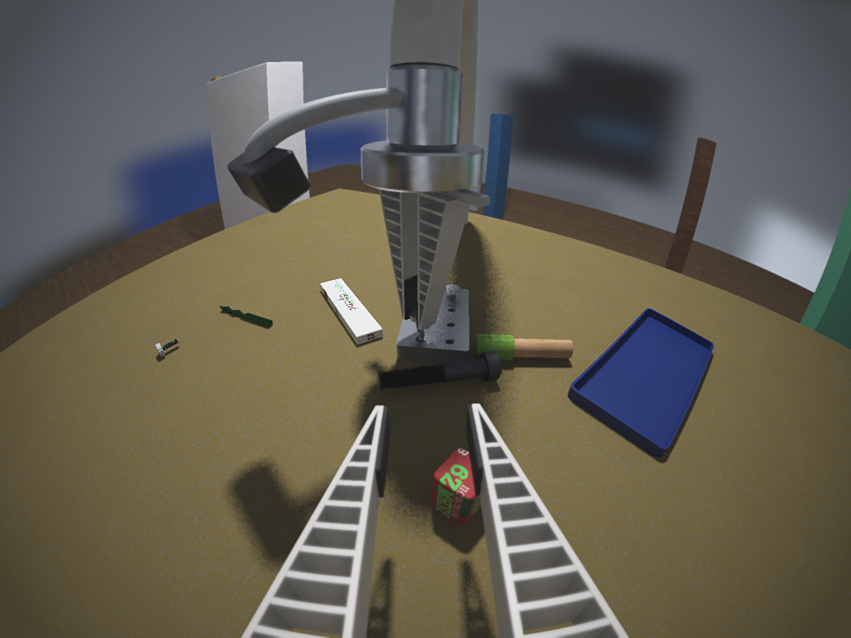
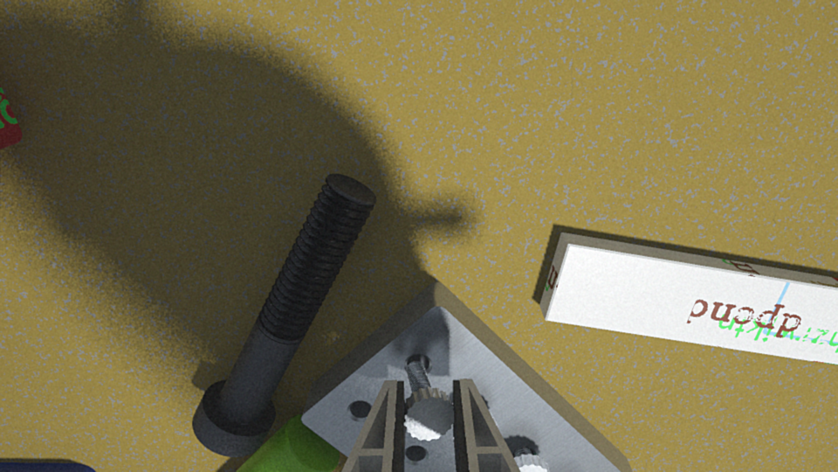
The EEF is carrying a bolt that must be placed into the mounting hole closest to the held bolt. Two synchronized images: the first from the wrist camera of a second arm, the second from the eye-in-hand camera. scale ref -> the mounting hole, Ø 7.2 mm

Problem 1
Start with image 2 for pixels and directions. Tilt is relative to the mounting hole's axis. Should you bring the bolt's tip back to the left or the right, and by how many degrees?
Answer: The right, 10°
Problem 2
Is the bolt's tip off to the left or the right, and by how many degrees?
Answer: The left, 10°
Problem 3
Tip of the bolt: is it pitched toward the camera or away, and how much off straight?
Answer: Away, 3°
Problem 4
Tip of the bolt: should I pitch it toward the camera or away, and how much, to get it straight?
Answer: Toward, 3°
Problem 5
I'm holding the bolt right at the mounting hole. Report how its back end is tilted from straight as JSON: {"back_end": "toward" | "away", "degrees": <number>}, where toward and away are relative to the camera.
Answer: {"back_end": "toward", "degrees": 3}
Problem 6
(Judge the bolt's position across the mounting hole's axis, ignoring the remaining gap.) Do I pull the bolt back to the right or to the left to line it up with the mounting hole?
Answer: right
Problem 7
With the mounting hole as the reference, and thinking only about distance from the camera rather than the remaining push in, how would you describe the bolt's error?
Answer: Further from the camera than the target
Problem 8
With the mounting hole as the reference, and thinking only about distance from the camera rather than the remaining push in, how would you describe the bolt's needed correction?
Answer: Closer to the camera
